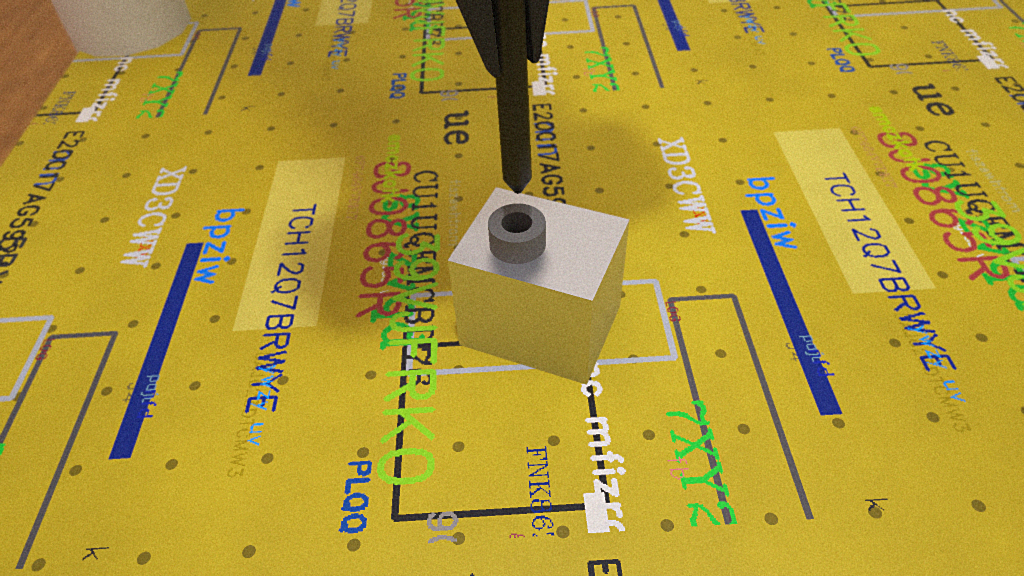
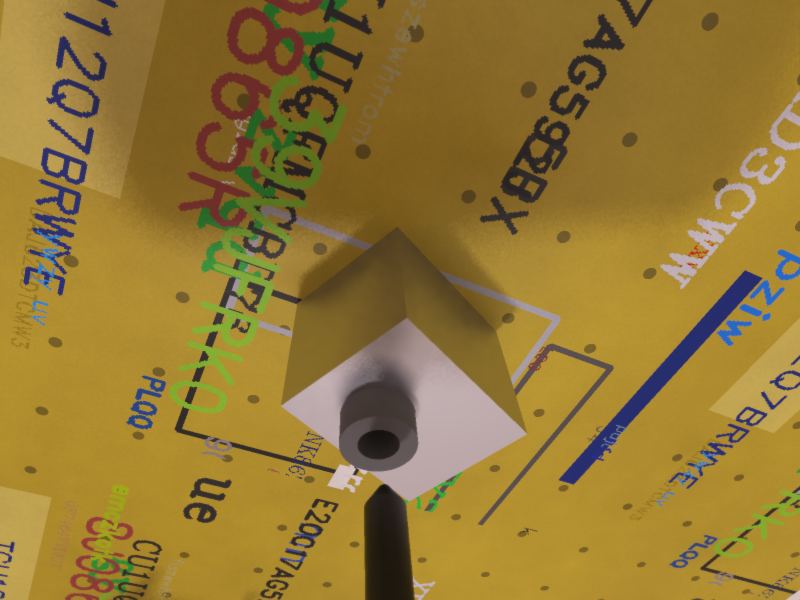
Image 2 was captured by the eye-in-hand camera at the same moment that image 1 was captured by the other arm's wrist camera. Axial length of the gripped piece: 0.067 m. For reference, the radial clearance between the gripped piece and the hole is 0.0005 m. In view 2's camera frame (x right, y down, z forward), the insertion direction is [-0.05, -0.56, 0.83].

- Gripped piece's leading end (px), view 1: [518, 191]
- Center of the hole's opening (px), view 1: [516, 222]
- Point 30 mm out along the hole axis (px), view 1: [513, 138]
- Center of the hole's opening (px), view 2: [378, 444]
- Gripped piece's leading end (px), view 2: [384, 488]
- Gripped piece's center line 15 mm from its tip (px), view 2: [387, 552]
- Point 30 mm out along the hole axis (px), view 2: [382, 574]
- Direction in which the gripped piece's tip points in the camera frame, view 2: [-0.06, -0.51, 0.86]
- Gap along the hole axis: 11.6 mm
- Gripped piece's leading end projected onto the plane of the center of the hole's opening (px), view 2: [382, 444]
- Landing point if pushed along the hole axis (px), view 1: [519, 221]
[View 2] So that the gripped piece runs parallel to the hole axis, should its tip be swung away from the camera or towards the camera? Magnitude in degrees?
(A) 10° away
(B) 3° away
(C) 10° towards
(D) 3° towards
D
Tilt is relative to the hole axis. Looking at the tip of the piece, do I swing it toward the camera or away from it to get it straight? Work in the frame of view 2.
Toward
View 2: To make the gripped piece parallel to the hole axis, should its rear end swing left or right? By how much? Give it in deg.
1° left
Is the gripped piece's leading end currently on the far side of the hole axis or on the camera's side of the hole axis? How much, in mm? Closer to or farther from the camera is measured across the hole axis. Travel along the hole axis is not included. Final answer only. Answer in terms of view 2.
0.0 mm
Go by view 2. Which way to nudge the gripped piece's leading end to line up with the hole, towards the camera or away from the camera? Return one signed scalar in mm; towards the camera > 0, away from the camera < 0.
0.0
